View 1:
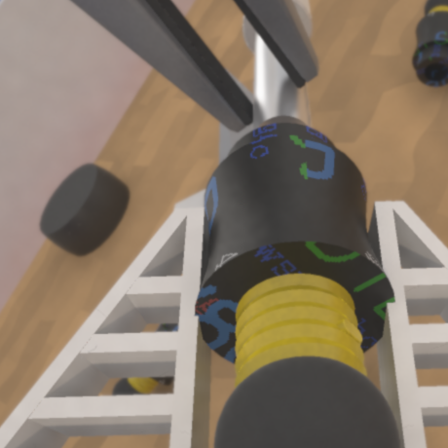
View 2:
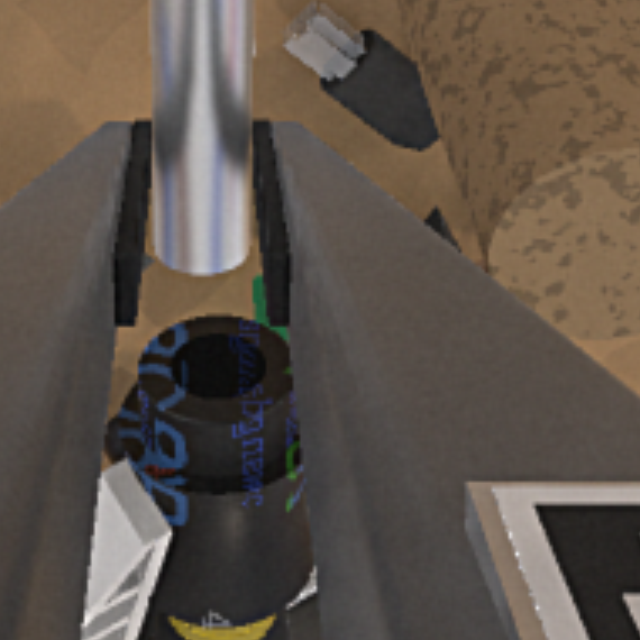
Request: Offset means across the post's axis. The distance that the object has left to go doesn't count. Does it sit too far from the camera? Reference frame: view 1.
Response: No.
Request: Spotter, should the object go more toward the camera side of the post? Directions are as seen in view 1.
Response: No
